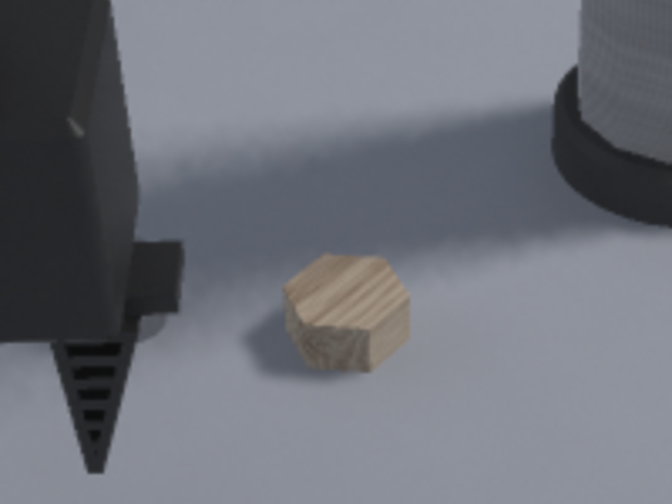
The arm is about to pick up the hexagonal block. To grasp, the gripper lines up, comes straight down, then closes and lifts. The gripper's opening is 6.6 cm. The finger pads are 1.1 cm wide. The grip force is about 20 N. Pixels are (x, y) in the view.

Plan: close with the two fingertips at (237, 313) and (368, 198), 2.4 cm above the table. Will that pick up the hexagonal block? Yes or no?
No
